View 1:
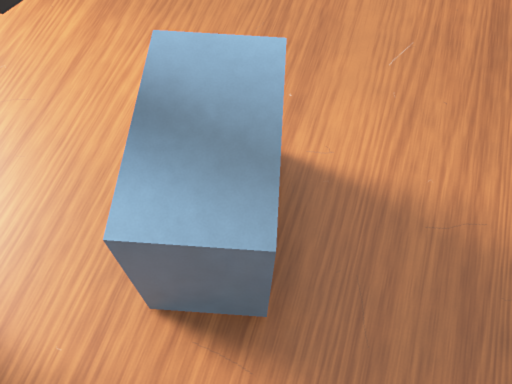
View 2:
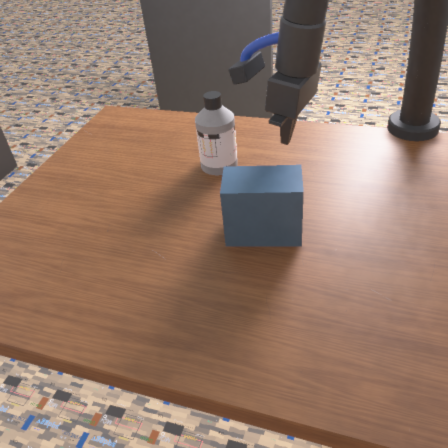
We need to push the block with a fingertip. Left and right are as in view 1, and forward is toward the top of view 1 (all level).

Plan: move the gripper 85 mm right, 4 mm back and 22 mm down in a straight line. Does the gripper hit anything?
Yes.
